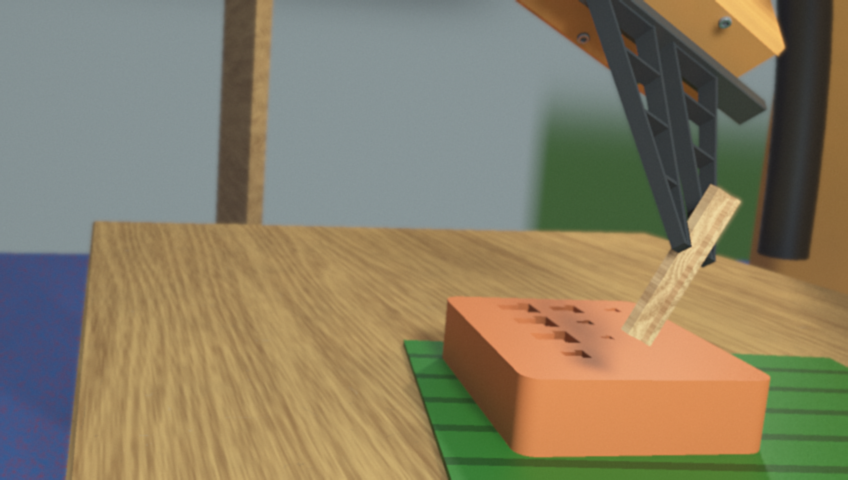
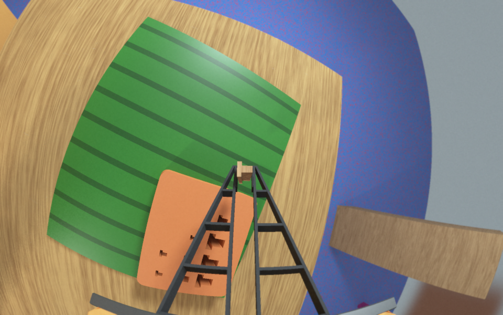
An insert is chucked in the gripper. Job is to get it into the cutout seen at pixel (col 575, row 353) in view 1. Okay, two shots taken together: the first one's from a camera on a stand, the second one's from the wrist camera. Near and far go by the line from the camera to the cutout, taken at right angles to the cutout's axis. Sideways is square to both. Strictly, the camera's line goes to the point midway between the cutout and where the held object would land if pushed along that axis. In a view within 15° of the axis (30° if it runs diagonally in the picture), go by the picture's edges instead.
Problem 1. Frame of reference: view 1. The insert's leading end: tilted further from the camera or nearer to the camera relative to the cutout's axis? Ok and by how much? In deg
Nearer, 8°

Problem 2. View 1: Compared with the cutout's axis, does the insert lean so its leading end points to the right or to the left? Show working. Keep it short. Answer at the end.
Leading end at (633, 335)
50 mm back along its center line: (716, 202)
If it were straight, that would be at (651, 182)
The difference has a component of 67.7 px to the right
At about 3.29 px/mm, that's 67.7 / 3.29 = 20.6 mm
Its rear end leans asin(20.6 / 50) = 24° that way, so its leading end points to the left
Final answer: Left

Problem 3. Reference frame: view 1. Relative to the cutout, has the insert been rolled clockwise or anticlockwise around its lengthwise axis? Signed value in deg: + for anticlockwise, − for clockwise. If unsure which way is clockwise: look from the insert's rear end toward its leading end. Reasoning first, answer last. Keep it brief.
Across its leading end, its midline runs from (624, 329) to (641, 342)
Matched to the cutout, that would run from (627, 331) to (638, 340)
So it's rolled about 15° anticlockwise
Final answer: +15

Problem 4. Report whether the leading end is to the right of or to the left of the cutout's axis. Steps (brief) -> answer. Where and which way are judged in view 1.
Leading end at (633, 335), cutout at (575, 353)
Gap along the axis ≈ 19.9 mm
Pushed straight in, it lands at (626, 394)
Its miss has a component of 55.1 px to the right
Scale that way ≈ 2.9 px/mm
Offset = 55.1 / 2.9 = 19.0 mm
Final answer: Right

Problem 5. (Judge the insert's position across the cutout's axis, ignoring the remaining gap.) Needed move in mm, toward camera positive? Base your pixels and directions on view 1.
-39.6 mm

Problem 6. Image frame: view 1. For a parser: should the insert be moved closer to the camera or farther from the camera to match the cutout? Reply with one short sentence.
It should be moved farther from the camera.
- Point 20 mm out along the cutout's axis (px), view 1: (580, 302)
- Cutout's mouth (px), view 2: (222, 220)
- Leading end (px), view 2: (244, 178)
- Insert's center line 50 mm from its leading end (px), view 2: (244, 170)
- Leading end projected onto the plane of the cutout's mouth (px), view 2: (236, 176)
